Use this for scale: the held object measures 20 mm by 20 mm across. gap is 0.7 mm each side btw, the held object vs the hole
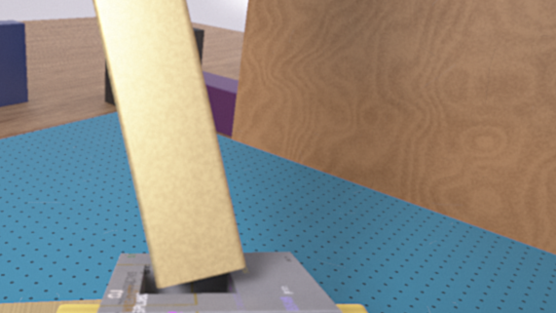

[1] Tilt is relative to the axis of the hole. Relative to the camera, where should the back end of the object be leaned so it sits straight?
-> Toward the camera

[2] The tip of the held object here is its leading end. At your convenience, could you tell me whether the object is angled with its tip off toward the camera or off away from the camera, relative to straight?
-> Toward

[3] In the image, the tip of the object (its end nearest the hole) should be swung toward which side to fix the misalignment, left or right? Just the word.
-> left

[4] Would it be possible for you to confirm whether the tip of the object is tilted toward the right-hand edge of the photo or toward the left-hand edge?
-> It is tilted toward the right-hand edge.

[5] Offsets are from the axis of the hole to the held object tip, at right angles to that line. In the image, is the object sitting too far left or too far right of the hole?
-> Right

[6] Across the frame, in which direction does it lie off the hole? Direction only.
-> right
